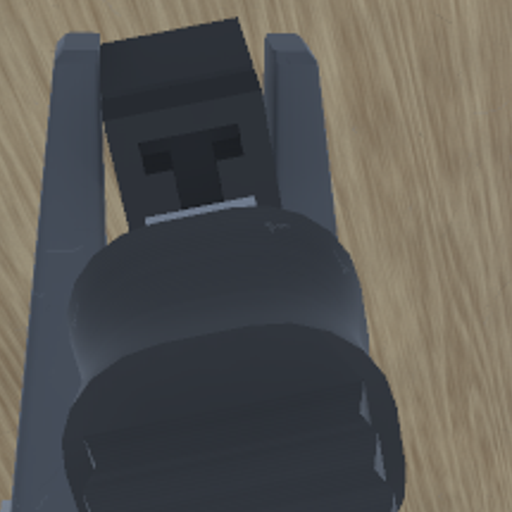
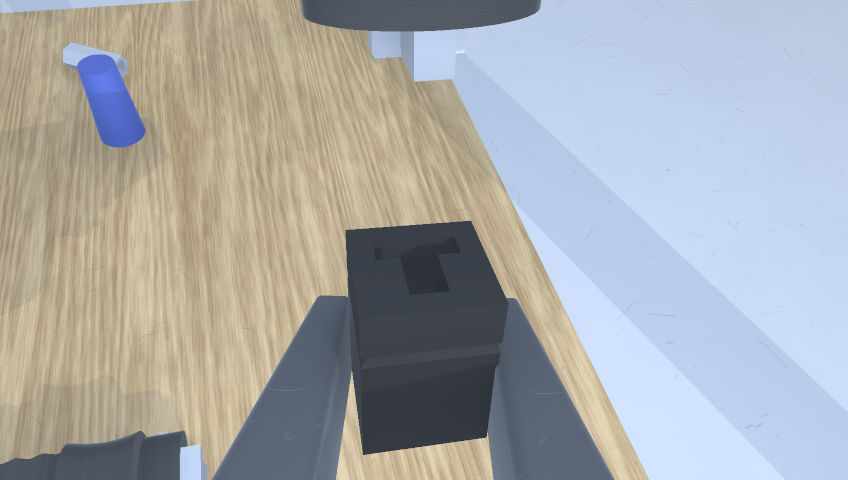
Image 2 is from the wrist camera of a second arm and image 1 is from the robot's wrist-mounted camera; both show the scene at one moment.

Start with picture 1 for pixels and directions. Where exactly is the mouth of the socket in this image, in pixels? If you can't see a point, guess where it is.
(197, 179)

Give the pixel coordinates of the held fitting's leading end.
(210, 252)

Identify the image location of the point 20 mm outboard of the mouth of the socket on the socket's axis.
(212, 255)

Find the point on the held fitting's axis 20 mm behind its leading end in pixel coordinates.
(223, 355)

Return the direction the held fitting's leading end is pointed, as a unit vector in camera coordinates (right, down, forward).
[-0.11, -0.57, 0.81]

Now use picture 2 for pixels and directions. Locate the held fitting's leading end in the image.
(423, 62)

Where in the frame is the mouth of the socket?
(421, 264)

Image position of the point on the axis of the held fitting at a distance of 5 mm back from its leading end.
(424, 17)

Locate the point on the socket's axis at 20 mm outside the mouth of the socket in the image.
(428, 127)

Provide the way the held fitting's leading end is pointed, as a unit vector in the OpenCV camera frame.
[-0.01, 0.80, 0.61]

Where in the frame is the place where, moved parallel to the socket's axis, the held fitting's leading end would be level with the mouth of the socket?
(415, 248)

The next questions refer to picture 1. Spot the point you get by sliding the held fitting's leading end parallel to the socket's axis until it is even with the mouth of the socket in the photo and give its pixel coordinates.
(190, 152)

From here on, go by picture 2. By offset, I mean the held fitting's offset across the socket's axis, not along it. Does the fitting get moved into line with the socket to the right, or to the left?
right

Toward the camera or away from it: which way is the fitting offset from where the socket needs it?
Away

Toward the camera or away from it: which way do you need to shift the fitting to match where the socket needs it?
Toward

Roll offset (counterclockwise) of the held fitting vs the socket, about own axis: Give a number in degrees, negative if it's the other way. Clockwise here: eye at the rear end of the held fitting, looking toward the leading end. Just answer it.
+1

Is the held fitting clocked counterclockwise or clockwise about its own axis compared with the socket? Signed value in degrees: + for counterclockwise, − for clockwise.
+1

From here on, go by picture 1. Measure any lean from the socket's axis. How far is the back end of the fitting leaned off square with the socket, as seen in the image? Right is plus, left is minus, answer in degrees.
-2°

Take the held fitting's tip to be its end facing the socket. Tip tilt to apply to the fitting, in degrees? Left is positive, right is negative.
+2°
